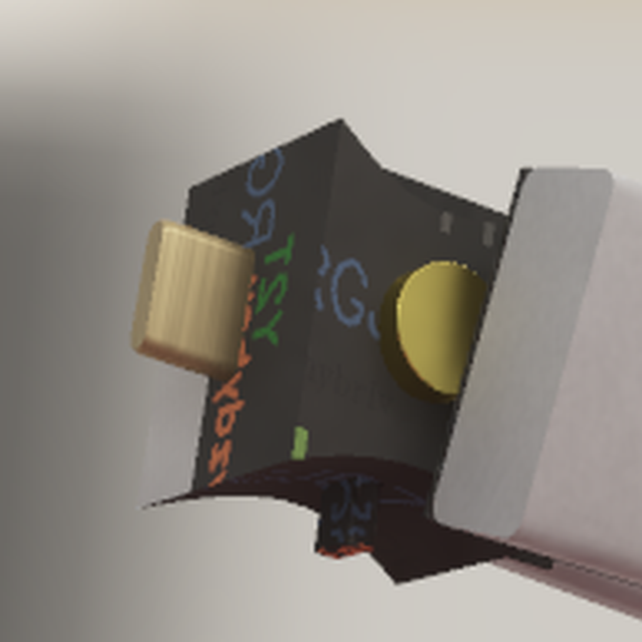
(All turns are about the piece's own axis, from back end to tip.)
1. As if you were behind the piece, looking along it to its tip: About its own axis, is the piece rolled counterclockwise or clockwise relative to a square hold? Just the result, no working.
Clockwise
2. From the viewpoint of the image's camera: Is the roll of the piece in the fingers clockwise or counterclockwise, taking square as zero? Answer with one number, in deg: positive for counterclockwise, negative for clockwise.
16.1
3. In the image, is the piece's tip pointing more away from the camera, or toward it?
Toward
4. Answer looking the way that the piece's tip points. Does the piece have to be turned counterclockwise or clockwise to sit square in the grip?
Counterclockwise
